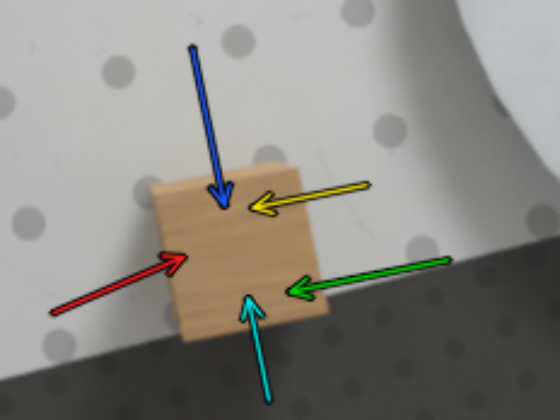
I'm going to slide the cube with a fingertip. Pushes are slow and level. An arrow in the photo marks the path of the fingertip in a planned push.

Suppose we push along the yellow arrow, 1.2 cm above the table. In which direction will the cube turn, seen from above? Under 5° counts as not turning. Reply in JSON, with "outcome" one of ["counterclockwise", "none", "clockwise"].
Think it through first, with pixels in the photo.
The push goes from (367, 185) to (253, 207).
In the photo, it goes mostly left.
The center of mass is at (232, 245).
The push's line passes above the center of mass.
Pushing left, above the center of mass, turns it counterclockwise.
Answer: {"outcome": "counterclockwise"}
